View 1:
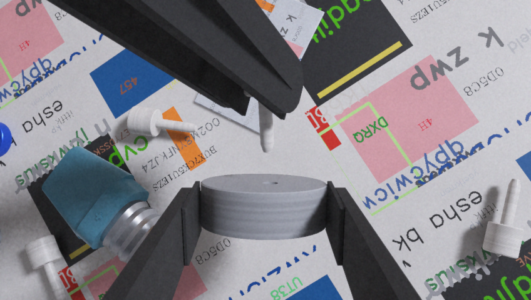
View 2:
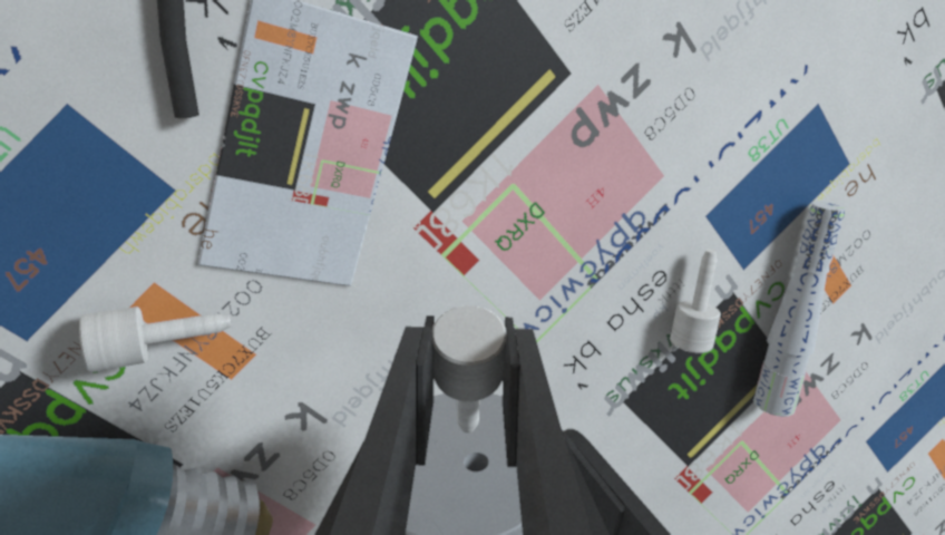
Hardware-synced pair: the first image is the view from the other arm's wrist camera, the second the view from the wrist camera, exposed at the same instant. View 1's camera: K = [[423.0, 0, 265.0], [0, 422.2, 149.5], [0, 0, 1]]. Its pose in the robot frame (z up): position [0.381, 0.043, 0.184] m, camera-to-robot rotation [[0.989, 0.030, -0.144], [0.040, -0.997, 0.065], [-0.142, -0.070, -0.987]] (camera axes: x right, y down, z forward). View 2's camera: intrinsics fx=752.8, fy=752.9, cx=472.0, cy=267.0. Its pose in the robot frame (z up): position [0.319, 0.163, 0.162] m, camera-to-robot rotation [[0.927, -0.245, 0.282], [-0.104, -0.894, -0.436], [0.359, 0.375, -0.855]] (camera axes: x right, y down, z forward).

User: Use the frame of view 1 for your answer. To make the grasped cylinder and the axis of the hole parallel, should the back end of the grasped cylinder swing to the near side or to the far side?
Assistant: far side
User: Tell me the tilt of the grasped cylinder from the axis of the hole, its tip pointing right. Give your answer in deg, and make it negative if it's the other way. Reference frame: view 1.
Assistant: +3.6
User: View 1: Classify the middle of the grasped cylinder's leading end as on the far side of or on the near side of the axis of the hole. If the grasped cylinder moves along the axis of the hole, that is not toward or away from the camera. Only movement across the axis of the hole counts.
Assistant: far side
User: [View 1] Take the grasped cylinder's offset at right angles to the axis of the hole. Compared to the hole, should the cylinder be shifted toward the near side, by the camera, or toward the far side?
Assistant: Toward the near side, 1 mm.
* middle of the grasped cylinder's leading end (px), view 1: [267, 151]
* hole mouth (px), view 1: [270, 183]
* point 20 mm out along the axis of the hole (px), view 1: [271, 130]
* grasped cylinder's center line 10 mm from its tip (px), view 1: [266, 125]
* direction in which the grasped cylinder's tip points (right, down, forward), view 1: [0.05, 0.95, 0.31]
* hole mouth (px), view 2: [476, 462]
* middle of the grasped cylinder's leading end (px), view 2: [467, 426]
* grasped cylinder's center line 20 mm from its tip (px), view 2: [468, 378]
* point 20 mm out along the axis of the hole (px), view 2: [472, 402]
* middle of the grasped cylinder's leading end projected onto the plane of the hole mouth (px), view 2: [470, 462]
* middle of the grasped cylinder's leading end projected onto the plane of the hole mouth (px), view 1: [266, 182]
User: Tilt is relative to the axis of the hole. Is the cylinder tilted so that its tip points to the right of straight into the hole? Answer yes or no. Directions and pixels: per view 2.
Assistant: no
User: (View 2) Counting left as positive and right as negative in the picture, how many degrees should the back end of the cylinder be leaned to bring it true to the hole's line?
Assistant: 2.8°
